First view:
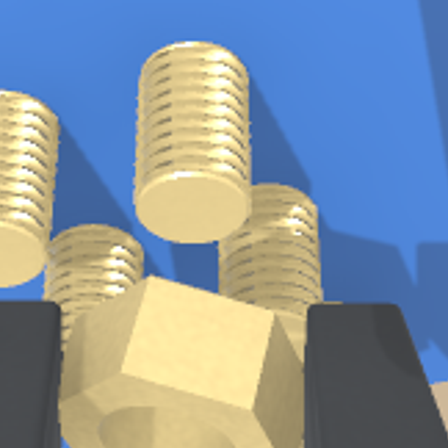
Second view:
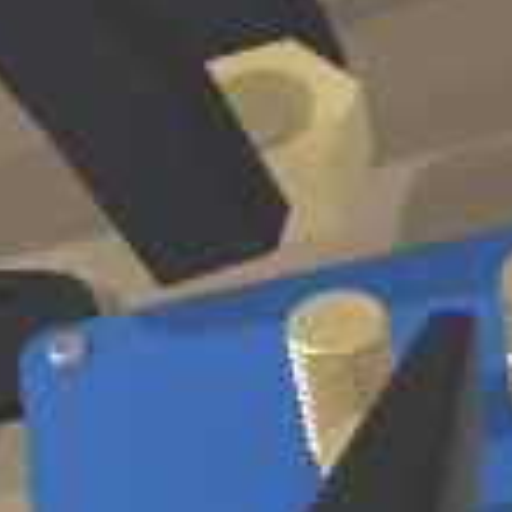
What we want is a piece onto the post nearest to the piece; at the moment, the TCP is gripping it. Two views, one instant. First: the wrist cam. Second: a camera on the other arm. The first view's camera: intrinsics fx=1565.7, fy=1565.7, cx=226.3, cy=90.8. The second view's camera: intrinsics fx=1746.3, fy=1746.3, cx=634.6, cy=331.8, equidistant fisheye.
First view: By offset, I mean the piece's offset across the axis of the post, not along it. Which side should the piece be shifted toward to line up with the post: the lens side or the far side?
the far side

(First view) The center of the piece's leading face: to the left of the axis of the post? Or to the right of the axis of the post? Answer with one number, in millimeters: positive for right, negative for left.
0.3
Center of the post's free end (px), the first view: (192, 210)
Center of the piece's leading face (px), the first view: (195, 348)
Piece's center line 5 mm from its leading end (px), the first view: (179, 405)
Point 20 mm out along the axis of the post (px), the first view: (190, 421)
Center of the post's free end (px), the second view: (335, 320)
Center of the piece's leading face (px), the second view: (274, 178)
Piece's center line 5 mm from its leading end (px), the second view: (263, 139)
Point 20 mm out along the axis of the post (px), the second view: (304, 140)
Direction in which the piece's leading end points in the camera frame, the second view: [0.04, 0.62, 0.78]
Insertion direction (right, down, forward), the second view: [0.03, 0.78, 0.63]
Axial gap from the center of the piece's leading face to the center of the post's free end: 15.8 mm
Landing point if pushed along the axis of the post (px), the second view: (300, 317)
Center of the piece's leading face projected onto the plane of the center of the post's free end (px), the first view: (196, 184)

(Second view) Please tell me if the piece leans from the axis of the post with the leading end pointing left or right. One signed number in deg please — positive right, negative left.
3

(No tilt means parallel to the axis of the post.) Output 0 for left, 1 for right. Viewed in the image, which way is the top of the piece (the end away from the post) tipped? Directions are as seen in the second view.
0

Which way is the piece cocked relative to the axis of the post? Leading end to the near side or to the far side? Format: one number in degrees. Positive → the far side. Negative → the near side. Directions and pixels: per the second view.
12

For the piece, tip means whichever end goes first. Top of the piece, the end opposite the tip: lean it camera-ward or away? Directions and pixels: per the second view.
Away

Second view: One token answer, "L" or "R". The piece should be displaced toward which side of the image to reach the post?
R
